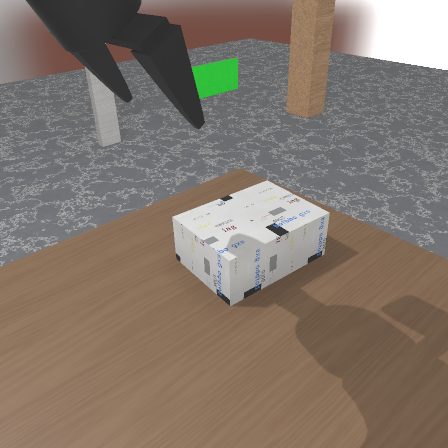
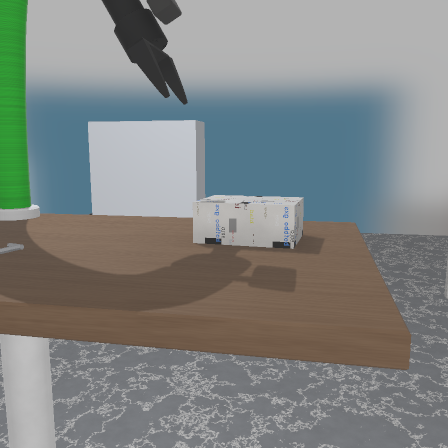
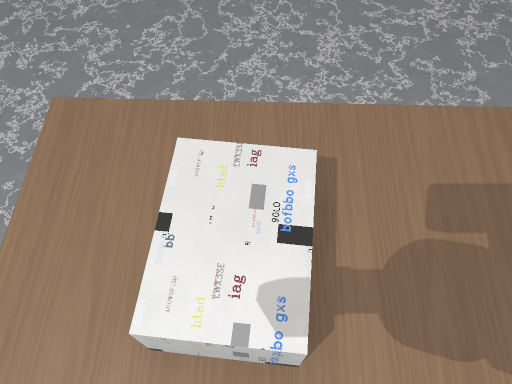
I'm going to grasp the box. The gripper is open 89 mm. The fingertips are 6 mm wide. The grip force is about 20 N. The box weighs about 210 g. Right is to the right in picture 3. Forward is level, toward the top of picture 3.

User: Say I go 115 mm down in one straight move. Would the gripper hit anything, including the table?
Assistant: No.
